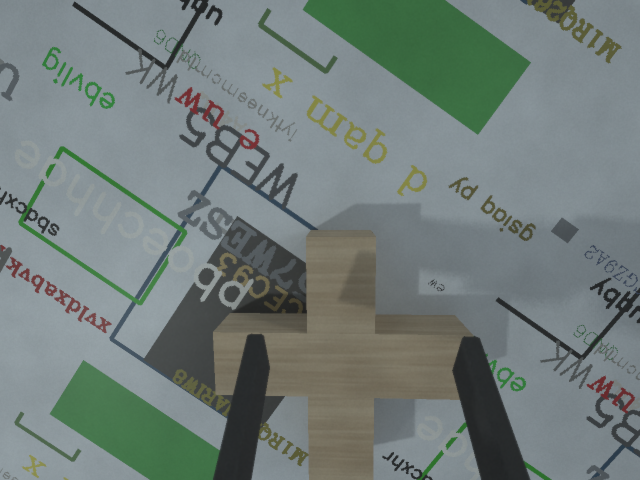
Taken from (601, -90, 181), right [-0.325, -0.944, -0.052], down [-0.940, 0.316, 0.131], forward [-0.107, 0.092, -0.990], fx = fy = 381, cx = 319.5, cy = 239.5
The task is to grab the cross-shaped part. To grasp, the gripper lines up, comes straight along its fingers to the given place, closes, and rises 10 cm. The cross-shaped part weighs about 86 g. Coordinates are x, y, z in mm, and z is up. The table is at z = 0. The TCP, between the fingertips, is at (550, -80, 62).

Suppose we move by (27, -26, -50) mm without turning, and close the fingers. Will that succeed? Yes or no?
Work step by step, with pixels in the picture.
Open fingertips: (322, 231) and (461, 231)
Their height above the table: 12 mm
Way in: a finger hits the cross-shaped part at (317, 277).
Answer: No
